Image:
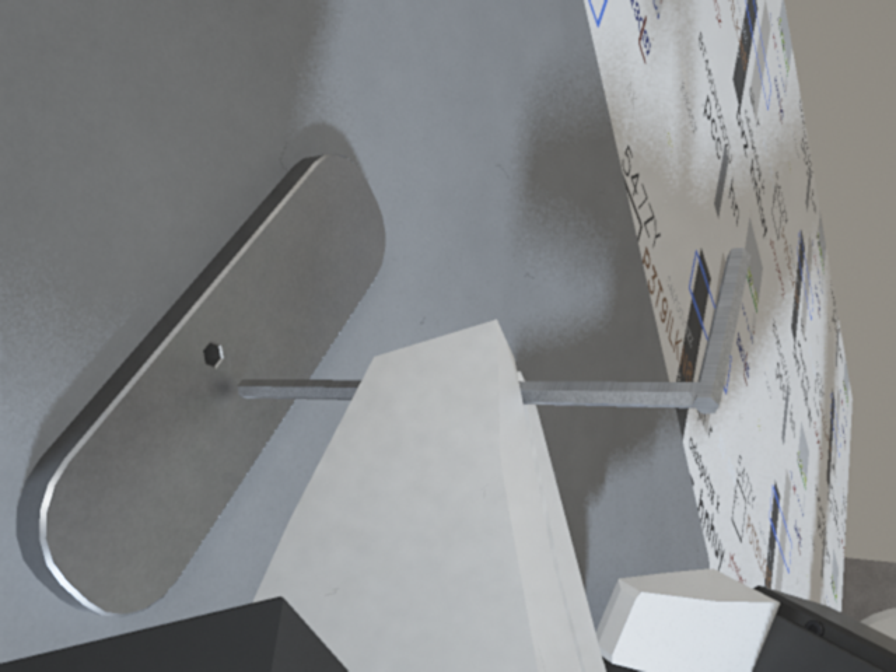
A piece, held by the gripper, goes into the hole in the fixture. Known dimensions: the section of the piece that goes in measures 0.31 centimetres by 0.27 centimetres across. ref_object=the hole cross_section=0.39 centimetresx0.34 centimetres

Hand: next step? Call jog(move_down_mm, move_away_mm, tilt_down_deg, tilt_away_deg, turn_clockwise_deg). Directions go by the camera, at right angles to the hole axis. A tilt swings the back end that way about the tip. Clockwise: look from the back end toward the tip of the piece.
jog(-5.3, -4.6, 0, 0, 1)

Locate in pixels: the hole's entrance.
(213, 354)

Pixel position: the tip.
(243, 388)

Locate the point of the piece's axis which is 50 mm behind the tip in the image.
(531, 392)

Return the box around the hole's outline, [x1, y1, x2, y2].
[204, 342, 222, 366]

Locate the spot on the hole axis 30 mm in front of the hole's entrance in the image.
(371, 352)

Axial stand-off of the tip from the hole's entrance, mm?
1.9 mm

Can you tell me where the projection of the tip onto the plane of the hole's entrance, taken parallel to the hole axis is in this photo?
(234, 388)
